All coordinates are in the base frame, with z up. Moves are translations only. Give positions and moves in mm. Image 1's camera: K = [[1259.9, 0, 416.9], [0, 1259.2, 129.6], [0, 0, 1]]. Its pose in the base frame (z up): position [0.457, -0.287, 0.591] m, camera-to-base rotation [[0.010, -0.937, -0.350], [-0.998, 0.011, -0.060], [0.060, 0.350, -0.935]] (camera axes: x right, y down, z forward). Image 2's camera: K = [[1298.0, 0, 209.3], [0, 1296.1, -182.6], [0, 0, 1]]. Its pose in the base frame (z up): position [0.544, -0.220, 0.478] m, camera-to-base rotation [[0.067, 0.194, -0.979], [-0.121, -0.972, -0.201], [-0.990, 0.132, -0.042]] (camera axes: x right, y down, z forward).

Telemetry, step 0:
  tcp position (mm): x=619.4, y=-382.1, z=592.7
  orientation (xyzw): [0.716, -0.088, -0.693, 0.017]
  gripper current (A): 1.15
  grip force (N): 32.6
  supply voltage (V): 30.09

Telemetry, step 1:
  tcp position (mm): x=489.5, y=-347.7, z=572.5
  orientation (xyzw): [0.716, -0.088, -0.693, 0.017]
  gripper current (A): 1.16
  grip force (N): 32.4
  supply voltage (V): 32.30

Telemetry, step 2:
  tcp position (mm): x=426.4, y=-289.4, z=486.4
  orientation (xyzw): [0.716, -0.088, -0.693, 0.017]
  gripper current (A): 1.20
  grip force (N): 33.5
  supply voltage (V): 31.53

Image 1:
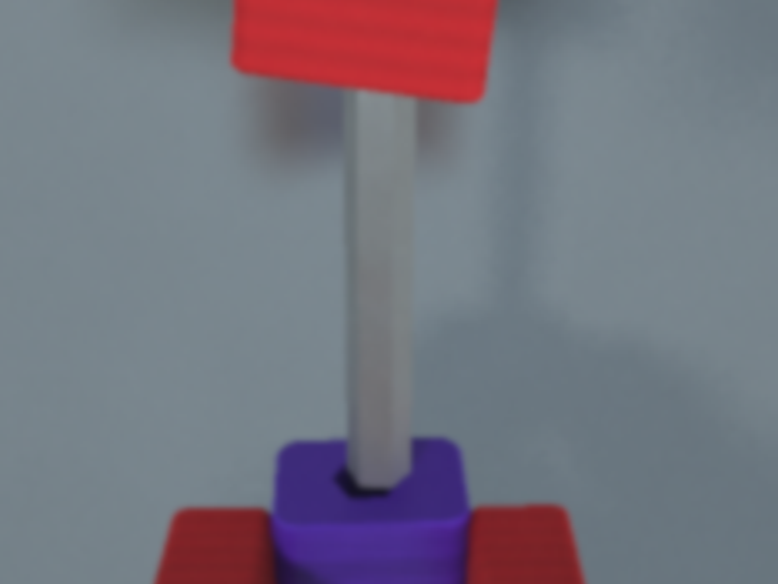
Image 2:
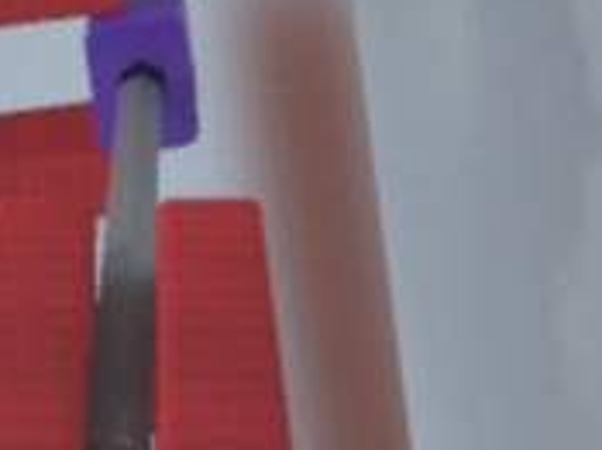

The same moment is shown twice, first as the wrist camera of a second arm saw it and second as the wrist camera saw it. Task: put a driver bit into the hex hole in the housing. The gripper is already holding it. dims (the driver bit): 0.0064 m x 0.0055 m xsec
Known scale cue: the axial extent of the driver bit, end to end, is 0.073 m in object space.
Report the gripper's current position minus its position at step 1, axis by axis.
x=-63.1, y=58.3, z=-86.1
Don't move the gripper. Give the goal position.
x=426.4, y=-289.4, z=486.4
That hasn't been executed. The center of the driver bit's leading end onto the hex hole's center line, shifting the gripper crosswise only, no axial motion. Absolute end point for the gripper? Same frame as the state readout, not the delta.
x=426.4, y=-288.3, z=485.9
